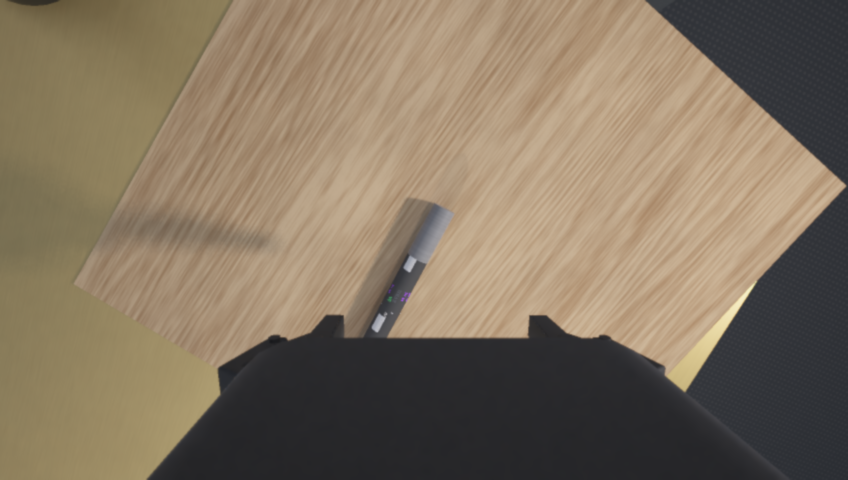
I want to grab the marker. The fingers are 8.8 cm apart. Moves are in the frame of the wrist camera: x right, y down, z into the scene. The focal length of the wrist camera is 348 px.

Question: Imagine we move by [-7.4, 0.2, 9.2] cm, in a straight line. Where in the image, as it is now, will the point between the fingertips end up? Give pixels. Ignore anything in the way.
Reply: [332, 298]

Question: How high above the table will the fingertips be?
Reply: 0.3 cm

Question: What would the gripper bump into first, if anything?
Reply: The marker

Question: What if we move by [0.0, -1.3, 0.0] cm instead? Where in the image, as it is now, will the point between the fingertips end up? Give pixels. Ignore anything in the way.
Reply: [436, 297]

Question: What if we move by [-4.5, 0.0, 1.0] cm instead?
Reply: [348, 320]

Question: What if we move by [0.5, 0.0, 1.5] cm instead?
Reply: [445, 318]

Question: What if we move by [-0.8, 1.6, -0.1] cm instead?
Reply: [420, 358]
